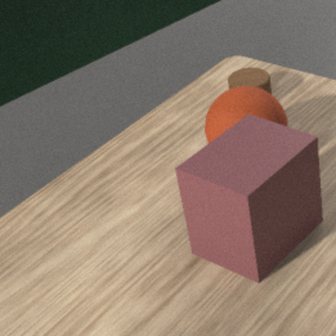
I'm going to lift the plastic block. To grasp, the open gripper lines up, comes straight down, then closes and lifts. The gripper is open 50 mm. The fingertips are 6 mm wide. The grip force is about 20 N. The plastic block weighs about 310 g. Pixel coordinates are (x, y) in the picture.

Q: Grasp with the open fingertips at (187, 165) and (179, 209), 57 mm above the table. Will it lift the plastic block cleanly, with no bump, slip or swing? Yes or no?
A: No
